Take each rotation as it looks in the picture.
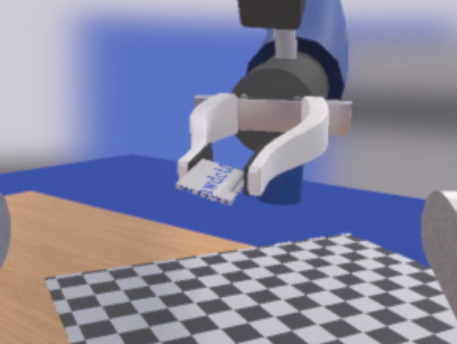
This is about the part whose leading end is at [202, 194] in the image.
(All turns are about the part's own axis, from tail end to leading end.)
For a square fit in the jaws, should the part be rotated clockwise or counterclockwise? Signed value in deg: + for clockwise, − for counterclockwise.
-12.4
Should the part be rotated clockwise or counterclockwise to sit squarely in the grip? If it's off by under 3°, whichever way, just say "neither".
counterclockwise
